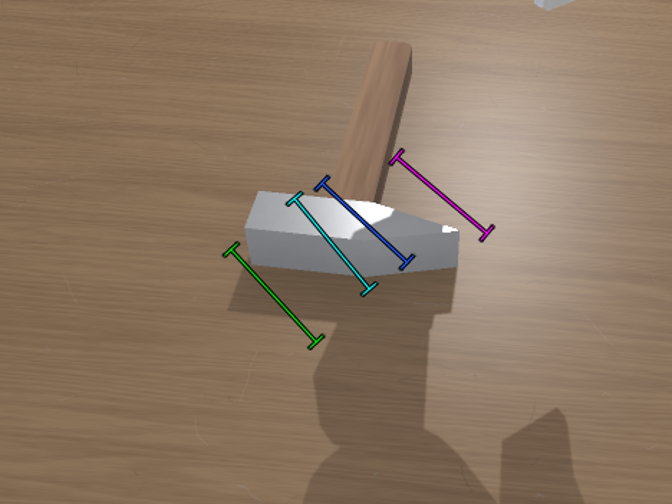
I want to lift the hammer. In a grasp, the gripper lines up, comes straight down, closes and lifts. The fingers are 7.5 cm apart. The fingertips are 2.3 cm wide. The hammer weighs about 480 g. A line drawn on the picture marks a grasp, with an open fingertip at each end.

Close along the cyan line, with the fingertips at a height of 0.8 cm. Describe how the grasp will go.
It's held firmly, and lifts cleanly.
